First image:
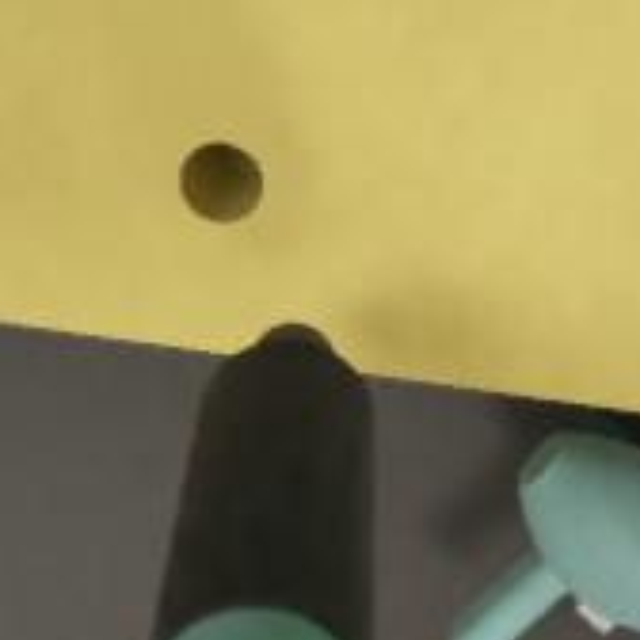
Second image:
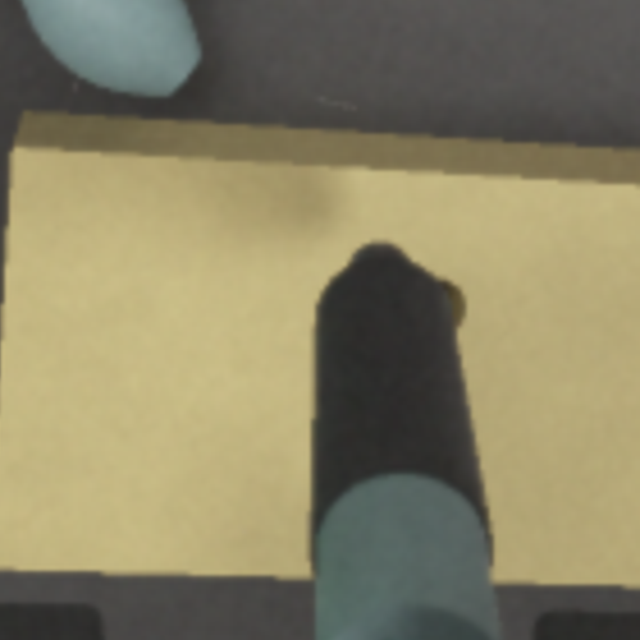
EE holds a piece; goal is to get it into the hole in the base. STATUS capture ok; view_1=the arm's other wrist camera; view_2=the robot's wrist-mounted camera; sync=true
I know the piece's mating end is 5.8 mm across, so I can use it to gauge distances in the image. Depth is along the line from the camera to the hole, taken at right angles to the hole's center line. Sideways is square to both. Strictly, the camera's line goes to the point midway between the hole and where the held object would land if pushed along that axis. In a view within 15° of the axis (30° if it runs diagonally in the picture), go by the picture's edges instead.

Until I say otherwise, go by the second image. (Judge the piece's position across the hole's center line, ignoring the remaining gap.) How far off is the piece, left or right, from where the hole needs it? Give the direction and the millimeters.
3 mm left

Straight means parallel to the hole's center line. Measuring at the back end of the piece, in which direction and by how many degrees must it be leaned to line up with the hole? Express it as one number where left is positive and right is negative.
-7.3°

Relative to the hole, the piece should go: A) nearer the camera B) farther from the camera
B

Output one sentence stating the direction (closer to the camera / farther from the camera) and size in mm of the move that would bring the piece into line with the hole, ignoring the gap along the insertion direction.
Move it 10 mm farther from the camera.

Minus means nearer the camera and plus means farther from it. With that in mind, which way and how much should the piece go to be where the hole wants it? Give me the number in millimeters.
+10 mm
